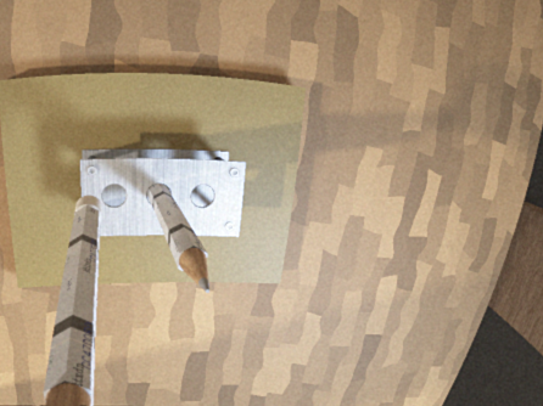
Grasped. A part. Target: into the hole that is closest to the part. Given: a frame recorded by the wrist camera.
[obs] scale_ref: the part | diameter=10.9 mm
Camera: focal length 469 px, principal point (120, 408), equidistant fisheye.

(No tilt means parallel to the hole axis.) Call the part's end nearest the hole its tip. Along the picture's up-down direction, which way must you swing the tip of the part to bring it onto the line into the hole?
Downward
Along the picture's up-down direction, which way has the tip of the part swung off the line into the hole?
Upward
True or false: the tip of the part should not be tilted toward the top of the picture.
True
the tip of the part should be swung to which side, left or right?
left
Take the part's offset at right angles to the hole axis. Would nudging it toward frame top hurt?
Yes
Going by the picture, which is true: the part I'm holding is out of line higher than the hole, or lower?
higher
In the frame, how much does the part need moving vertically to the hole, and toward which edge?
4.4 mm, toward the bottom edge
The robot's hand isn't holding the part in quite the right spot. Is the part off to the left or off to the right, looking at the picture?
It's off to the left.
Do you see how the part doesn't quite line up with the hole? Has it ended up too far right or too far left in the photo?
It's ended up too far left.
